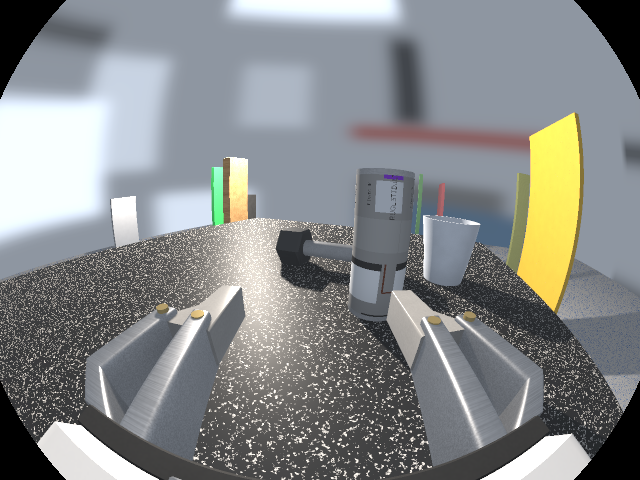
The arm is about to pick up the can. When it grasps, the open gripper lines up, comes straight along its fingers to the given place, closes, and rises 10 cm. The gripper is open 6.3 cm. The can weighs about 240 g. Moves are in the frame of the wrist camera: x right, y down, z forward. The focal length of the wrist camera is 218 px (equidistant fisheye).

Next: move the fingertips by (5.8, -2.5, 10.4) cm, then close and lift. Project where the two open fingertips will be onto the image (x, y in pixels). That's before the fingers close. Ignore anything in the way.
(348, 242) and (413, 244)

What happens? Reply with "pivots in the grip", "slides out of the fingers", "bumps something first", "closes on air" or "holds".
holds

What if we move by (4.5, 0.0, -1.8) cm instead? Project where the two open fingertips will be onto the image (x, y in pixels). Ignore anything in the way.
(356, 320) and (493, 306)

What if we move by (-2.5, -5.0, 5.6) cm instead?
(236, 208) and (326, 209)

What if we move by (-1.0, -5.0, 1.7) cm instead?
(235, 196) and (359, 198)

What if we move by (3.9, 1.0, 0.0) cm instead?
(334, 327) and (459, 317)

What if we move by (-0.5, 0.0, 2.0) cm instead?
(248, 291) and (368, 295)

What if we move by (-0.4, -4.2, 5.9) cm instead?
(265, 218) and (357, 220)

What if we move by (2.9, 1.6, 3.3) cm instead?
(312, 313) and (414, 311)
